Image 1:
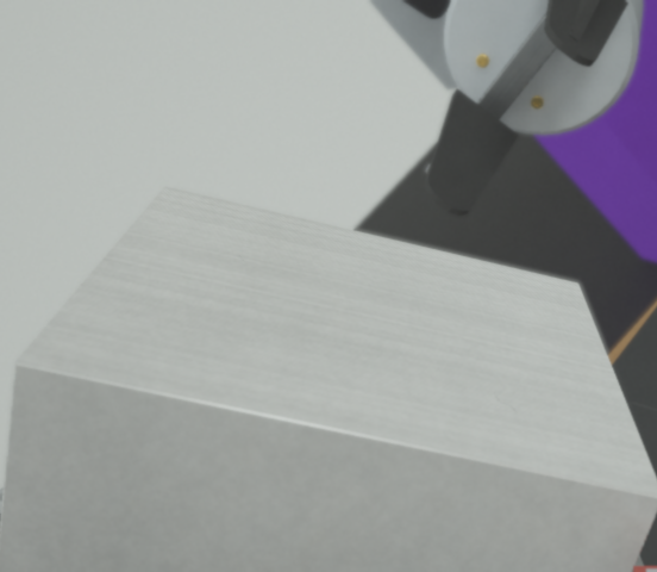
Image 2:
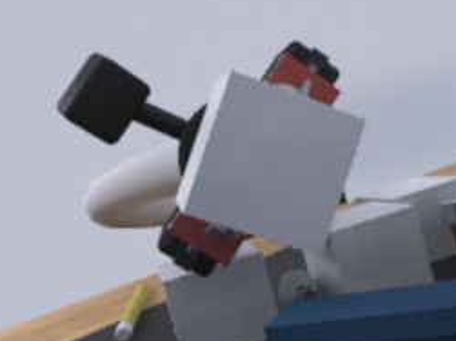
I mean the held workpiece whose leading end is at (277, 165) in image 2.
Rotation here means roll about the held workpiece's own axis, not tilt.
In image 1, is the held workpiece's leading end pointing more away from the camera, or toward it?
Away
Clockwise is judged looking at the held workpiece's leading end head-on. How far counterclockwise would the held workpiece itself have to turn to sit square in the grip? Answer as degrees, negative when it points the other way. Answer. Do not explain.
-15
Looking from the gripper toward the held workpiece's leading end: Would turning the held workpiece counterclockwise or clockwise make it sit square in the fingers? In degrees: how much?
15° counterclockwise
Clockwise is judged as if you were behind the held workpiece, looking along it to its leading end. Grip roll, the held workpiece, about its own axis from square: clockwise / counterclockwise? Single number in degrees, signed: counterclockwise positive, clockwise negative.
-15
